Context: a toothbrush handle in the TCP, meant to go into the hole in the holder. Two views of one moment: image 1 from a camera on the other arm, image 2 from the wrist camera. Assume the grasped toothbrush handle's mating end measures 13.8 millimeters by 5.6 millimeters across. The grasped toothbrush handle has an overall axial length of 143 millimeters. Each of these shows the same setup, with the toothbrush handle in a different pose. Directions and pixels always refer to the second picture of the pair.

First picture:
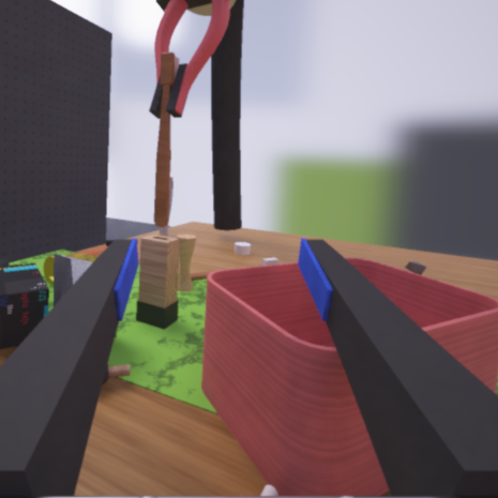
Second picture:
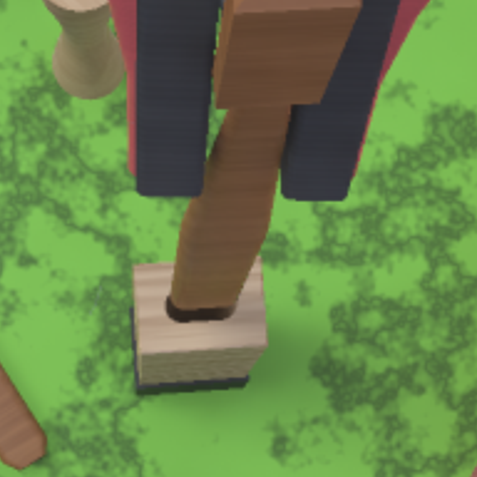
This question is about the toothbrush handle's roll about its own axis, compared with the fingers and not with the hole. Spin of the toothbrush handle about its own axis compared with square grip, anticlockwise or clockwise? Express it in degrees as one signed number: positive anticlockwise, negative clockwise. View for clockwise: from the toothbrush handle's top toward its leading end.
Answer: 5
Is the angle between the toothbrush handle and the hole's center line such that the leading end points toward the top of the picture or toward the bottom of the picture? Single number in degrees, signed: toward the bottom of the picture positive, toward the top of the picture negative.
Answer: 0
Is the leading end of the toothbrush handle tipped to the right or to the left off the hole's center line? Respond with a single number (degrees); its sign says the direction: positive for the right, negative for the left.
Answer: 0
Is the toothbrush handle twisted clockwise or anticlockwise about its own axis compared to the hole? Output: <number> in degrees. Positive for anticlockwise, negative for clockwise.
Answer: 0
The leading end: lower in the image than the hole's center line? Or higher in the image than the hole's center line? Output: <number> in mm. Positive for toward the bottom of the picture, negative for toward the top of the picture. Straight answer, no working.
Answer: 0
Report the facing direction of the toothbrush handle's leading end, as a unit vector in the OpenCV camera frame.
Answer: [-0.06, -0.02, 1.00]

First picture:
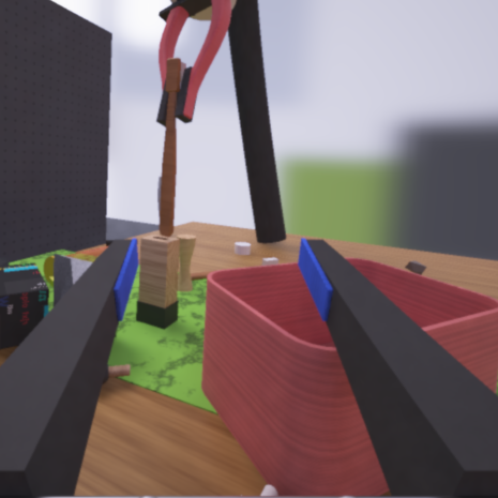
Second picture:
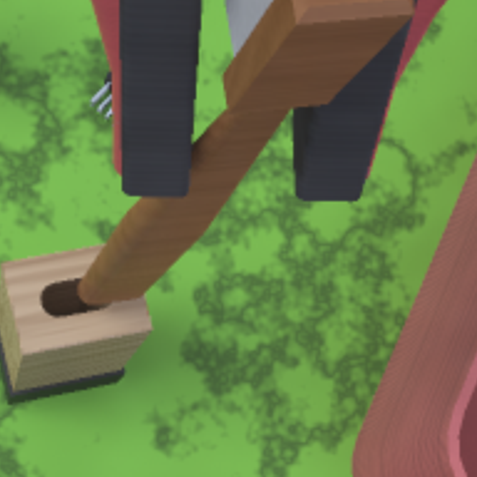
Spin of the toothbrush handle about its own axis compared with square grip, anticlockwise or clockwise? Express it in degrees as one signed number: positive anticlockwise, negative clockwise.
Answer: 10
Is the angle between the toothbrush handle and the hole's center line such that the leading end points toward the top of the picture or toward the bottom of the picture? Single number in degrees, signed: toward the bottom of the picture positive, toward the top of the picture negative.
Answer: -2
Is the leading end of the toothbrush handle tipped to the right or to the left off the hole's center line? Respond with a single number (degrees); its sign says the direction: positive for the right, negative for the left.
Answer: -2
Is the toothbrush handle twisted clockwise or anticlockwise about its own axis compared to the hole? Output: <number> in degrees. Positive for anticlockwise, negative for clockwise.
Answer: -3
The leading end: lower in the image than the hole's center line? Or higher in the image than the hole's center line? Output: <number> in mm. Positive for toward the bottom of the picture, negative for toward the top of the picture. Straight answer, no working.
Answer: -1
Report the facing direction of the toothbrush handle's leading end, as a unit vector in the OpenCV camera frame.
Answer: [-0.22, -0.02, 0.97]
